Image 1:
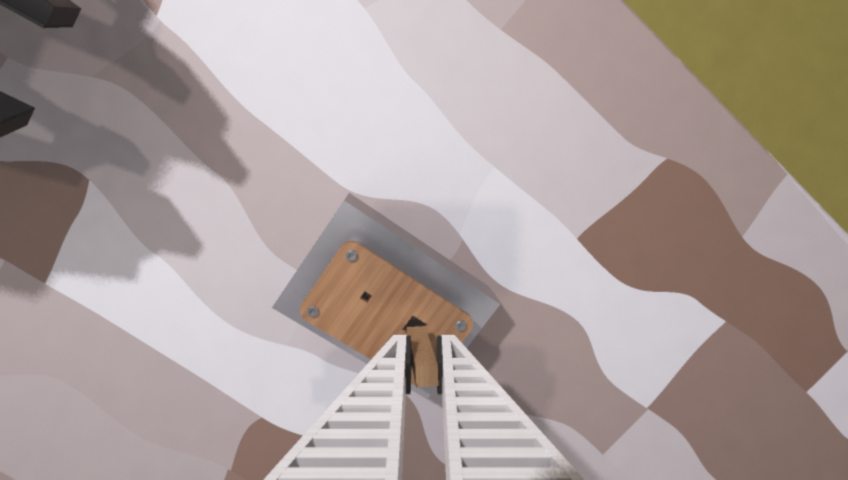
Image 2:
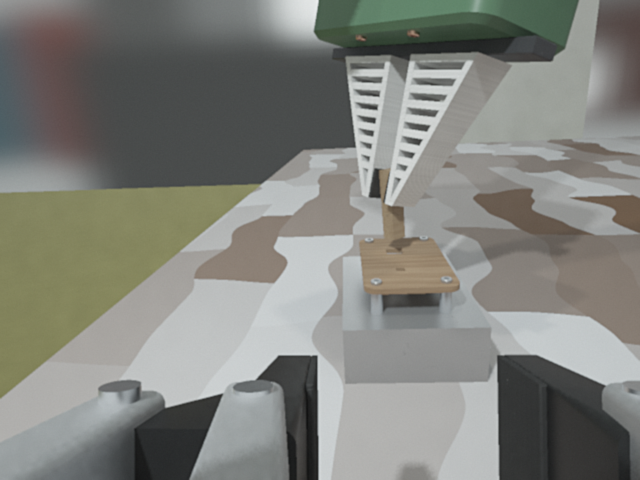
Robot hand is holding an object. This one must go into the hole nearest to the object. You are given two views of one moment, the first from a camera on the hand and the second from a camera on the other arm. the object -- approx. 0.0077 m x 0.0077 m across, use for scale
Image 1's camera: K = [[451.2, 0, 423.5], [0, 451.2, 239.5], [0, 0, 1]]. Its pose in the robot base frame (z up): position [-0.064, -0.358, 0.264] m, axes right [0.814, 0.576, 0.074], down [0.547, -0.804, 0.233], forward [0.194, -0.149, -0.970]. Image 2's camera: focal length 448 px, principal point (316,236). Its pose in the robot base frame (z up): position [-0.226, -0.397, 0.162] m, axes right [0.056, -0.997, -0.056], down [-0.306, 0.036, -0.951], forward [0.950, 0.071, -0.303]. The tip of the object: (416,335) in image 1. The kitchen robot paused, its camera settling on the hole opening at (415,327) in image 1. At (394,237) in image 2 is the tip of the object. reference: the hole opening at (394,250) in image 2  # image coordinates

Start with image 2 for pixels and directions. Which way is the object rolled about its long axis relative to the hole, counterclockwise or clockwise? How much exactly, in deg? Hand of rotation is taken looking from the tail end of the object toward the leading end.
36° counterclockwise
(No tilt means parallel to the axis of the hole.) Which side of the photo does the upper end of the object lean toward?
The left.
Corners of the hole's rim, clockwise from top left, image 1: (412,315), (427,325), (417,339), (402,330)
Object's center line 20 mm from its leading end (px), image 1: (422,357)
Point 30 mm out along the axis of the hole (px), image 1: (419,362)
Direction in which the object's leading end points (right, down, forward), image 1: [-0.13, -0.21, 0.97]
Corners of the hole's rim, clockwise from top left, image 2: (385,248), (401,248), (403,253), (387,253)
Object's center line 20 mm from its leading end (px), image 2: (392,198)
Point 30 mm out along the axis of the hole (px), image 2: (394,193)
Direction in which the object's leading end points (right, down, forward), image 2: [0.10, 0.96, 0.27]
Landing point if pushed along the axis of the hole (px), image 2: (394,250)
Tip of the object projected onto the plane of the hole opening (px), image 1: (415,327)
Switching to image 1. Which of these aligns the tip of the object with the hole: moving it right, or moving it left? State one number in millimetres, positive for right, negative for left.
0.0
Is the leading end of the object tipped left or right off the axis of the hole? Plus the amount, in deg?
3° left
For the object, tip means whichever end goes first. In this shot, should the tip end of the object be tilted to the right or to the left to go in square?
It should be tilted to the right.
